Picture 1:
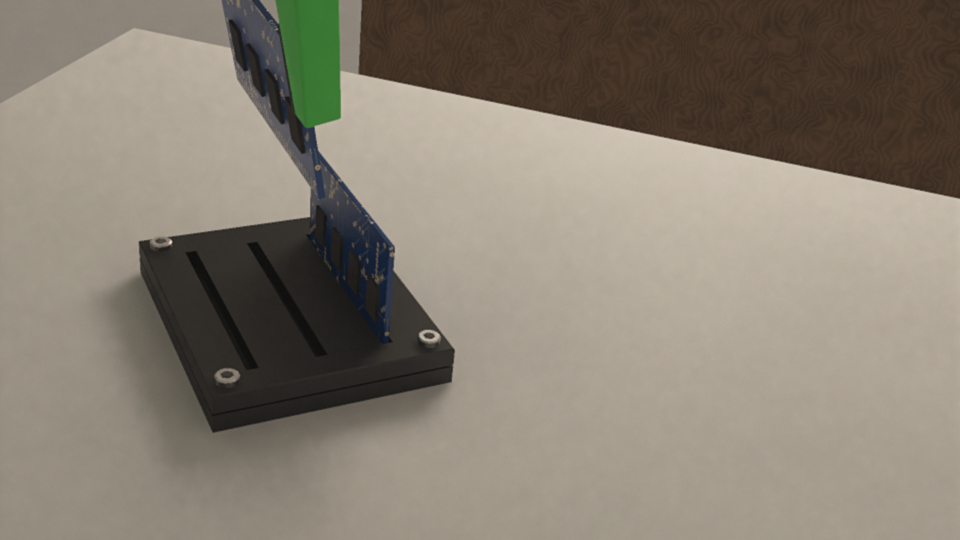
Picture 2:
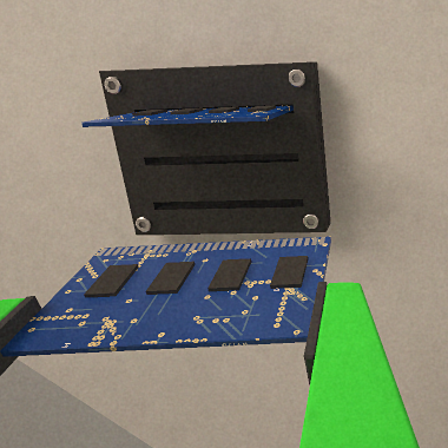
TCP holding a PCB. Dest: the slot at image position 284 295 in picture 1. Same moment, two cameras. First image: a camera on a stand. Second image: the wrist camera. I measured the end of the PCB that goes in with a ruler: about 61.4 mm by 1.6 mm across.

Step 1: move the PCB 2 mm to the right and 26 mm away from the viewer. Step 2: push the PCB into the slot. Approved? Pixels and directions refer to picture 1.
No. Swing the PCB's tail end 9° to the right and 7° away from the viewer, pivoting on its leading end. Then make that move, and push it straight in.

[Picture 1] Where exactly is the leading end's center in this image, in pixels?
(278, 134)

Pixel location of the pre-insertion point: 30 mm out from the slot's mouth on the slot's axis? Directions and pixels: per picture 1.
(285, 202)

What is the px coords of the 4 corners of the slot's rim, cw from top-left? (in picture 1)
(246, 243), (257, 241), (327, 354), (315, 357)

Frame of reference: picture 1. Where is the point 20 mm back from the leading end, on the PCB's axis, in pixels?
(265, 61)

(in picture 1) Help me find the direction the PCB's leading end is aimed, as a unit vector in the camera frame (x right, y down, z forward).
[0.05, 0.78, 0.63]

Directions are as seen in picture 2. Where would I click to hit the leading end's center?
(216, 244)

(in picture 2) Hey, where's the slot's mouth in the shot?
(220, 159)

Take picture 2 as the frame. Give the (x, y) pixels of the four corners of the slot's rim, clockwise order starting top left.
(143, 157), (298, 153), (299, 161), (145, 165)

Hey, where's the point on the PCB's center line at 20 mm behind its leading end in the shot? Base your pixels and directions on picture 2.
(188, 293)

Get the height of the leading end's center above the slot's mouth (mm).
63

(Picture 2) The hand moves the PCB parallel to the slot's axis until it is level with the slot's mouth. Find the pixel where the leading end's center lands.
(283, 182)

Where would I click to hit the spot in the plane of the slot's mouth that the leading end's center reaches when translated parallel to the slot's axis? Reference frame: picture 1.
(276, 347)

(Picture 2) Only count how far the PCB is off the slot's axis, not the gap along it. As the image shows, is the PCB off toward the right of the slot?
Yes
